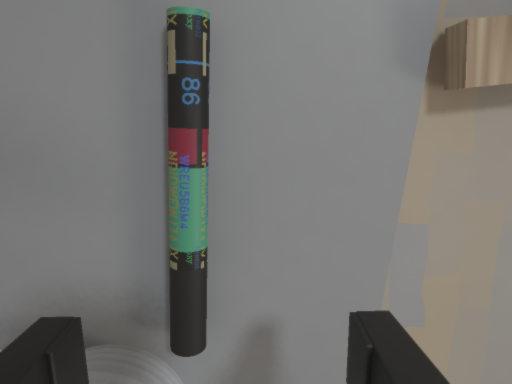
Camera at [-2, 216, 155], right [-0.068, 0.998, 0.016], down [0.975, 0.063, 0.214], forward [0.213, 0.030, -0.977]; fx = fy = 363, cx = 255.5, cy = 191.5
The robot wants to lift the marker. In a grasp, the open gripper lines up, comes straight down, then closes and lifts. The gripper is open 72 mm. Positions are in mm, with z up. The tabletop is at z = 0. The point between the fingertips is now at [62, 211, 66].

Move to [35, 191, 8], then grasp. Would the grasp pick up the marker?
Yes

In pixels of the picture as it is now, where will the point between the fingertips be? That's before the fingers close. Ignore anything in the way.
[184, 200]

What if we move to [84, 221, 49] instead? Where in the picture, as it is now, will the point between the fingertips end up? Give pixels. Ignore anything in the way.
[249, 375]

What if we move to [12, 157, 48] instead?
[46, 148]

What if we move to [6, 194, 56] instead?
[167, 139]
